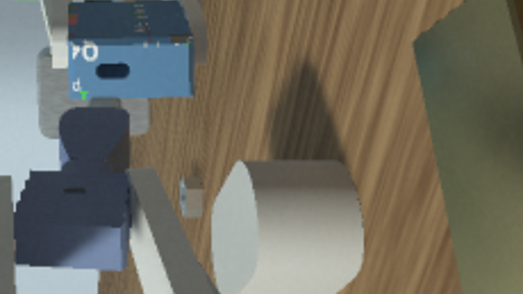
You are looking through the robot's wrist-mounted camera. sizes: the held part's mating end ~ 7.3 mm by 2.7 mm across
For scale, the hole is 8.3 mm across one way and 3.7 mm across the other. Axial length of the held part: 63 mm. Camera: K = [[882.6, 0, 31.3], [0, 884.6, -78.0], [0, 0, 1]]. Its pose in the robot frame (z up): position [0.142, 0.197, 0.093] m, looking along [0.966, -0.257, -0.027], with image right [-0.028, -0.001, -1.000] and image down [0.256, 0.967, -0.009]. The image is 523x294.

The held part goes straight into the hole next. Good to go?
No. Swing the held part's back end 6 degrees to the right and 2 degrees away from the viewer, pivoting on its leading end. Shift the held part 2 mm to the right and 2 mm away from the viewer. Then push it straight in.

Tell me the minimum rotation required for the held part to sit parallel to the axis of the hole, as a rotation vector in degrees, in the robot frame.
[-3, -6, -2]

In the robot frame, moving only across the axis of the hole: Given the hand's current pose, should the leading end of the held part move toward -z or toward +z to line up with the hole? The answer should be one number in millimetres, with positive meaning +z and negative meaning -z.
-3

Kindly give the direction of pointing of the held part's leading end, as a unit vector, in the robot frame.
[0.90, -0.38, -0.20]

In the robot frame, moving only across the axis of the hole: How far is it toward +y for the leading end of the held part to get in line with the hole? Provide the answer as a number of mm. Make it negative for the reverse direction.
1

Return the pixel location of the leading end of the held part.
(105, 102)

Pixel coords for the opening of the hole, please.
(113, 71)

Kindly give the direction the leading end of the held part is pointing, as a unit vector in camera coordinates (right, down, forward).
[0.17, -0.13, 0.98]

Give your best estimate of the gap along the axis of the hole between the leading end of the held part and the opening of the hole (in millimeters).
25 mm

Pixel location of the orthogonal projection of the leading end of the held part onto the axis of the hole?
(117, 108)

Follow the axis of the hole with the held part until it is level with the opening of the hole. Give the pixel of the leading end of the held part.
(102, 65)
